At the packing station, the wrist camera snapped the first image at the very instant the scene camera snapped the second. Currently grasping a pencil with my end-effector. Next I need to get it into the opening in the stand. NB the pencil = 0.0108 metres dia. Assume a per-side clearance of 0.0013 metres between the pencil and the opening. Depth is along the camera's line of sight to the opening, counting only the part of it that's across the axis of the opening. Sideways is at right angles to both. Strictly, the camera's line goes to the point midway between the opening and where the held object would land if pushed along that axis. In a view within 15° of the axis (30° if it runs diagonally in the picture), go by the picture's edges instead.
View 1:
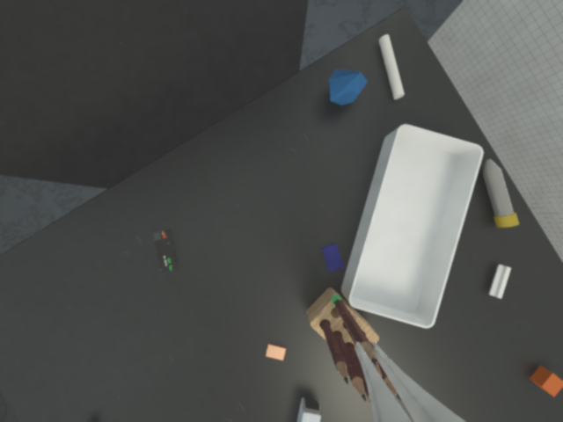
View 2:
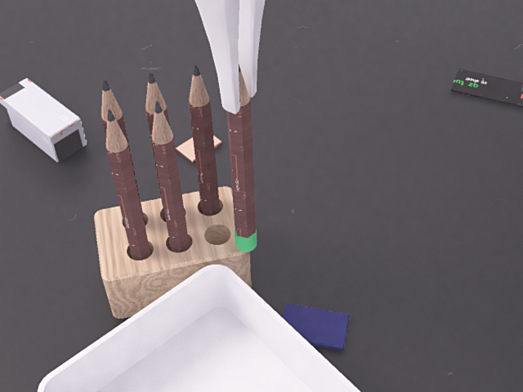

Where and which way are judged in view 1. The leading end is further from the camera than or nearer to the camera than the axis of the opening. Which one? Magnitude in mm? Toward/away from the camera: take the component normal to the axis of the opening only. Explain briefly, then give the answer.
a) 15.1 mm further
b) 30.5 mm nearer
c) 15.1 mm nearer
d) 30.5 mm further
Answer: View 1: leading end at (335, 299), opening at (336, 312)
View 2: leading end at (246, 244), opening at (217, 234)
Let g be the gap along the axis, d the offset away from view 1's camera, and s the offset to the right in view 1
s ≈ 7.3 mm
In view 1 it looks -12.7 mm out along the axis: 0.45 g + 0.89 d - 0.02 s = -12.7
In view 2 it looks -6.3 mm out along the axis: 0.63 g + 0.13 d - 0.77 s = -6.3
Solving: g = 2.0 mm, d = -15.1 mm
=> c

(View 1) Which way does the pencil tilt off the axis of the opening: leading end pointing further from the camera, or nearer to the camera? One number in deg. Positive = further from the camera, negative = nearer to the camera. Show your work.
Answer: If it were straight, the pencil would be seen about 24° from end-on
It's seen about 24° from end-on
Its back end leans 24 - 24 = 0°
=> 0
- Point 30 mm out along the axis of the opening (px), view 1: (343, 325)
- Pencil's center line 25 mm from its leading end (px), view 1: (341, 308)
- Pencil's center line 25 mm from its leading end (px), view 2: (244, 212)
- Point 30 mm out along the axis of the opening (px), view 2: (213, 195)
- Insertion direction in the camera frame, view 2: [0.02, 0.67, 0.75]
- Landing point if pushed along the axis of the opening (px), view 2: (246, 246)
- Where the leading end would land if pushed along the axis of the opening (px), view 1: (335, 298)

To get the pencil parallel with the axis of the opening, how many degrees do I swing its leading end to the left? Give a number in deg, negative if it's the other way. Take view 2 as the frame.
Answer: 0
